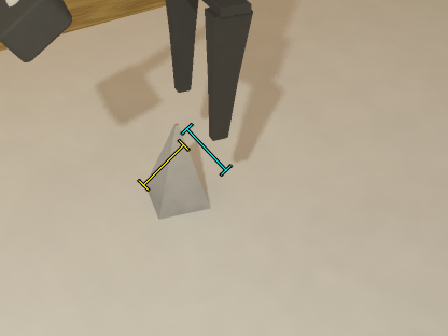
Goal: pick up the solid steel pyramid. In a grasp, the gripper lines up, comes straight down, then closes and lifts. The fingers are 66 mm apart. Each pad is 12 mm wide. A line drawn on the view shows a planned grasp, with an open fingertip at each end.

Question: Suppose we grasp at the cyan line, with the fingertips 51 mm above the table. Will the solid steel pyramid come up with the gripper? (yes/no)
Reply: no
